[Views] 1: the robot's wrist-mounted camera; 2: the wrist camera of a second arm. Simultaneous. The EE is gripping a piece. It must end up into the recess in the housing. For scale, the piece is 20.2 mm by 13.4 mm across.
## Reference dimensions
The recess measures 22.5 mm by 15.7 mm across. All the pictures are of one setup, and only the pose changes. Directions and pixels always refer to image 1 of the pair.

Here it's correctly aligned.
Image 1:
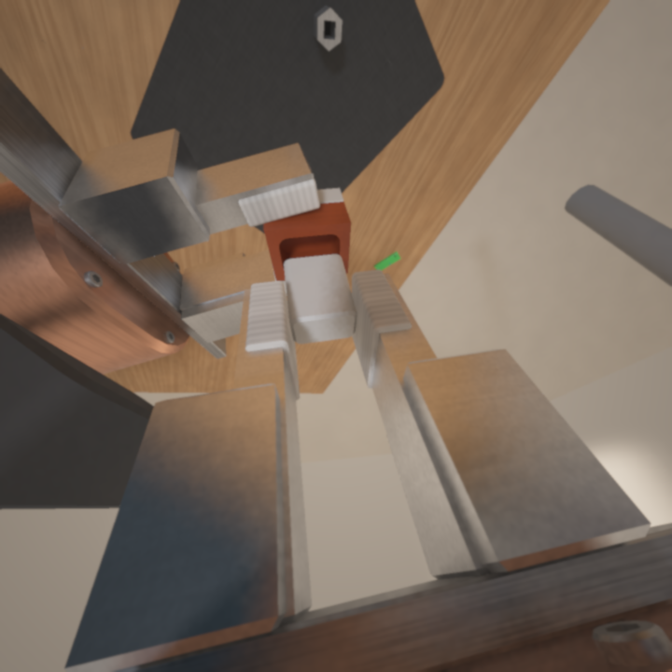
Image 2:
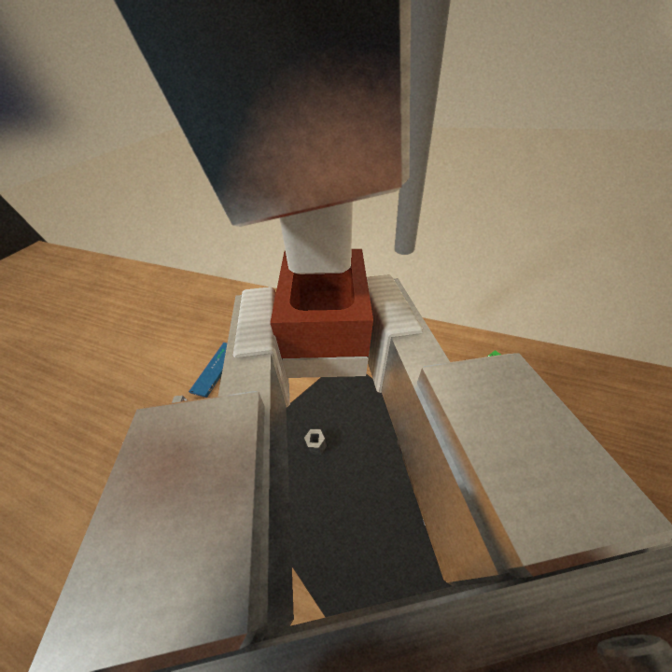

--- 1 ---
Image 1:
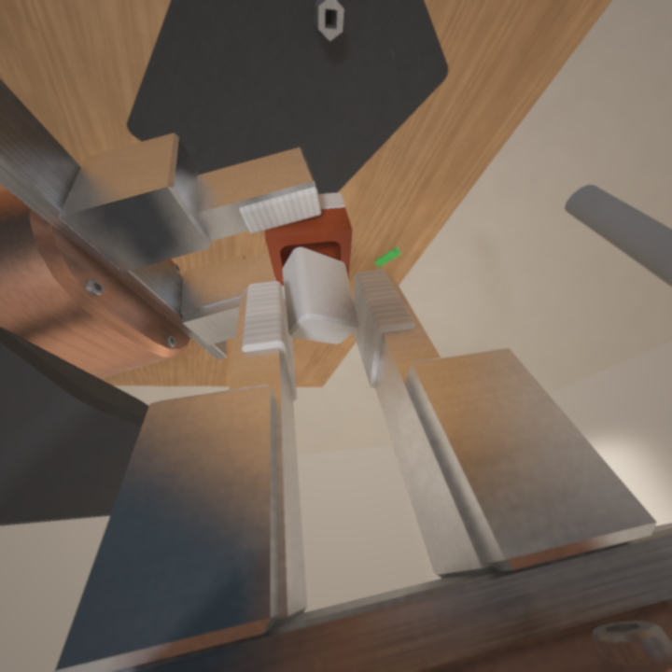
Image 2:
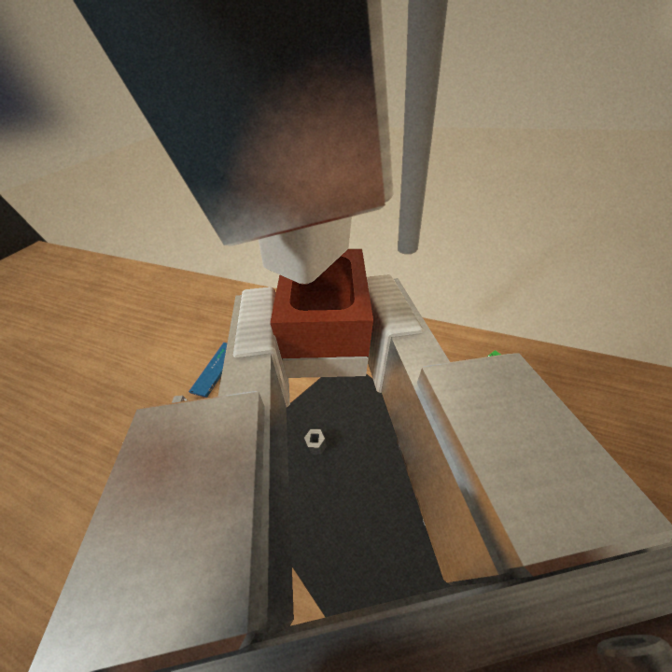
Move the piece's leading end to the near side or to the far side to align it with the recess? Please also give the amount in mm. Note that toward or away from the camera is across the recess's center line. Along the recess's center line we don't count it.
Far side, 3.1 mm
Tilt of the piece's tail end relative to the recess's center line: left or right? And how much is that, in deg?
Left, 1°
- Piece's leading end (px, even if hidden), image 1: (314,266)
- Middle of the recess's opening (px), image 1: (311,260)
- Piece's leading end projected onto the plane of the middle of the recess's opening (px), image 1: (311,253)

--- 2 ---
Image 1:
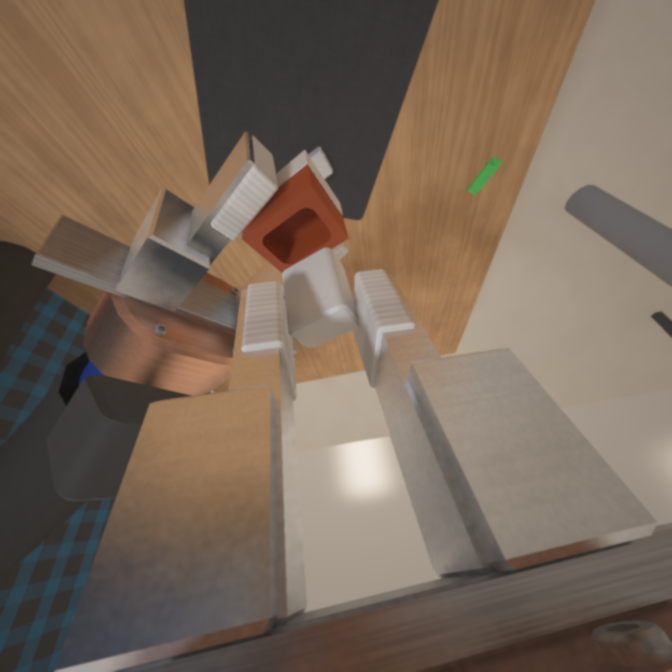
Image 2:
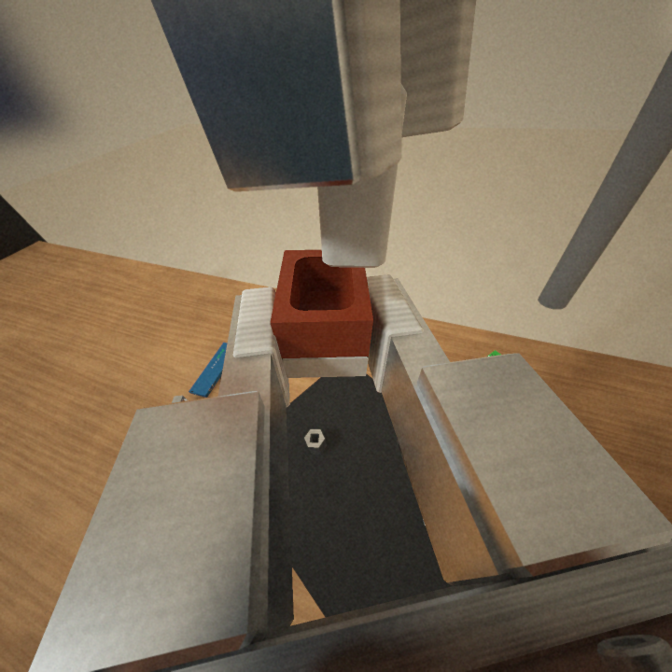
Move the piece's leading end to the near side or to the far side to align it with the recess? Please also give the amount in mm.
Near side, 6.7 mm
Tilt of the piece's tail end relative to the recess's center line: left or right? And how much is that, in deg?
Right, 2°
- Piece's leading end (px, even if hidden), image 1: (313,270)
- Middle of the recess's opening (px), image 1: (297,238)
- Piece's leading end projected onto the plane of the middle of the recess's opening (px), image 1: (310,252)

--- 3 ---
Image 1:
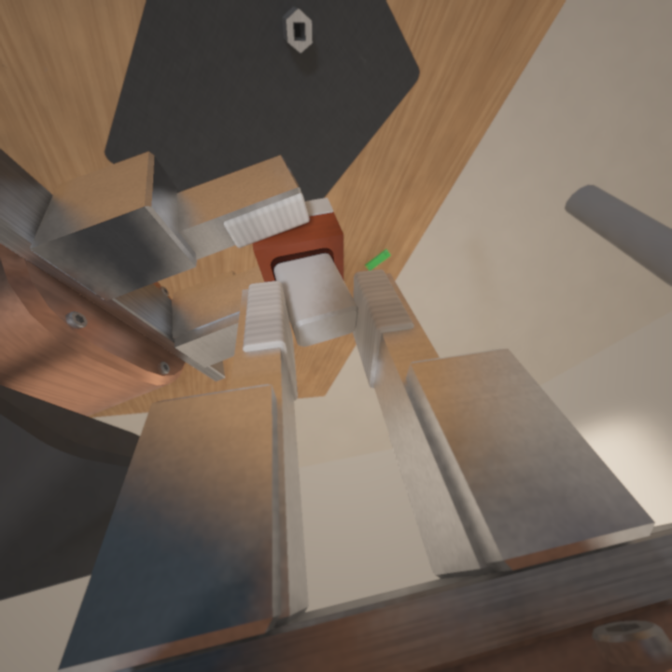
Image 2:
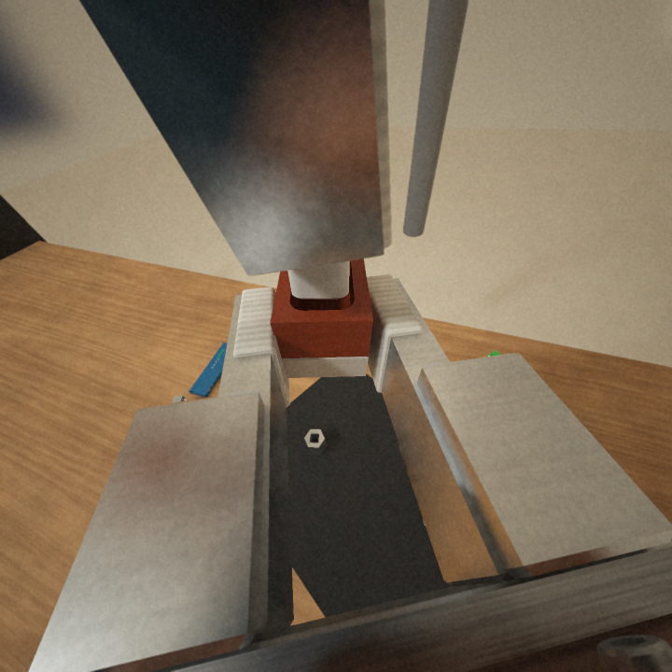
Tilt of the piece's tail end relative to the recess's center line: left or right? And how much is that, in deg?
Right, 5°
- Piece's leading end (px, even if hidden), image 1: (303,272)
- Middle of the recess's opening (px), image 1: (304,269)
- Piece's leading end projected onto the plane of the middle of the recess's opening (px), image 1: (303,270)

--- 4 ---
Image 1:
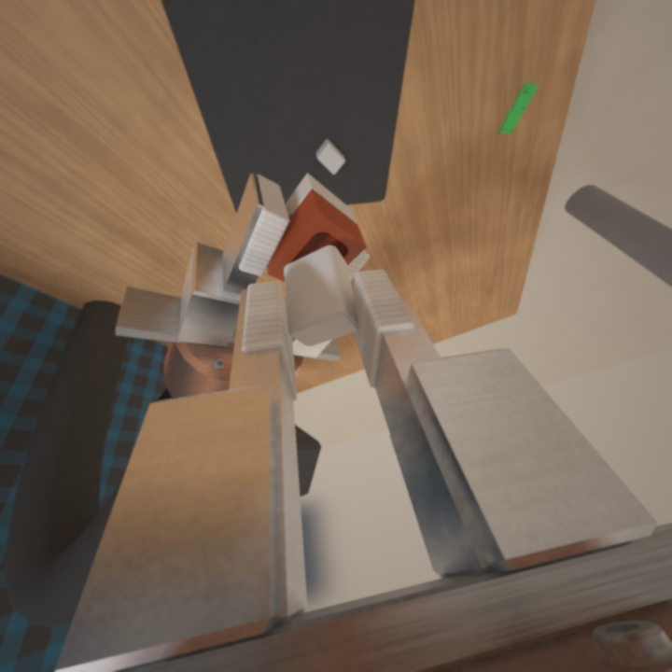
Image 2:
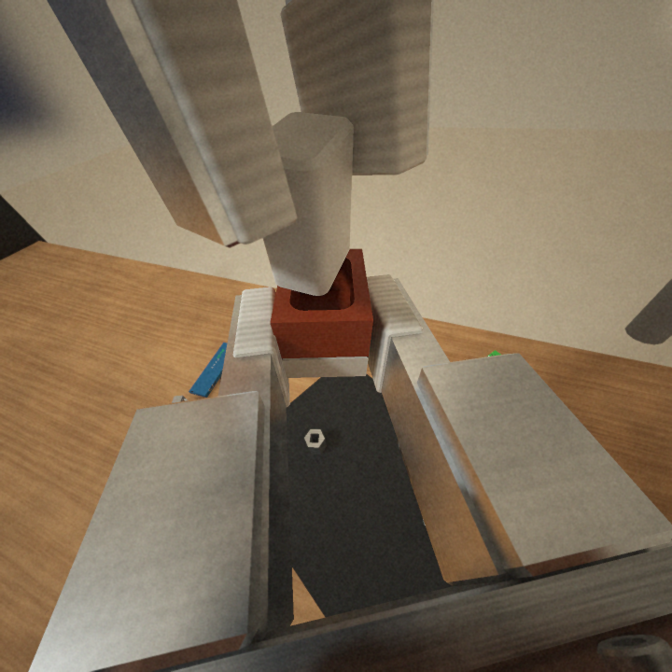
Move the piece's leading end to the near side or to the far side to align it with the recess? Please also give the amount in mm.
Far side, 1.7 mm
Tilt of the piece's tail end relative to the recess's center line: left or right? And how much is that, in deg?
Left, 5°
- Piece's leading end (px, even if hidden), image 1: (315,265)
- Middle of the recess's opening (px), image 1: (316,261)
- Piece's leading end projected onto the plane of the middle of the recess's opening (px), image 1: (313,258)
